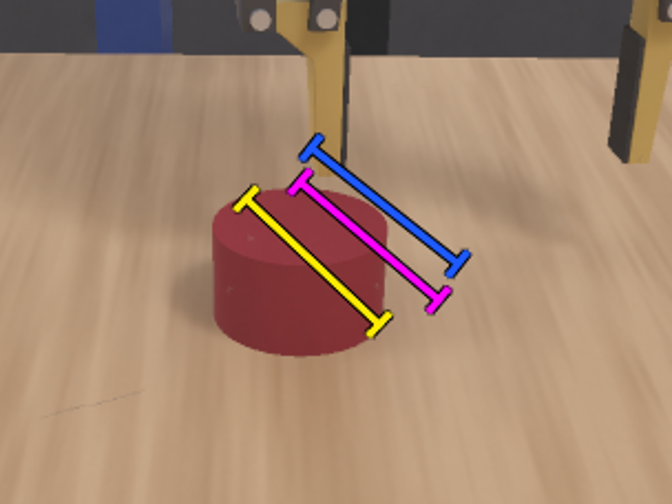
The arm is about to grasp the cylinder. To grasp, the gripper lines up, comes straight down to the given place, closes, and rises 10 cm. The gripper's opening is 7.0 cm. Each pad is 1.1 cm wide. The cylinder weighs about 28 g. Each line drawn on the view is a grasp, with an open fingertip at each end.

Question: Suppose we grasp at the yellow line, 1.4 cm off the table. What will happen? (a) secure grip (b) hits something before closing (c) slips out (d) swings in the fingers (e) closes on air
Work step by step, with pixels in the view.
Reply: Open fingertips: [246, 198] and [379, 324]
Way in: clear.
The fingers overlap it by 0.9 cm from their tips.
Width at the pads: 4.0 cm
Once gripped, the pads press on it head-on.
Weight: about 28 g
Center of mass: [299, 268], 0.2 cm horizontally from the middle of where it's gripped
The pads can hold that.
Answer: a
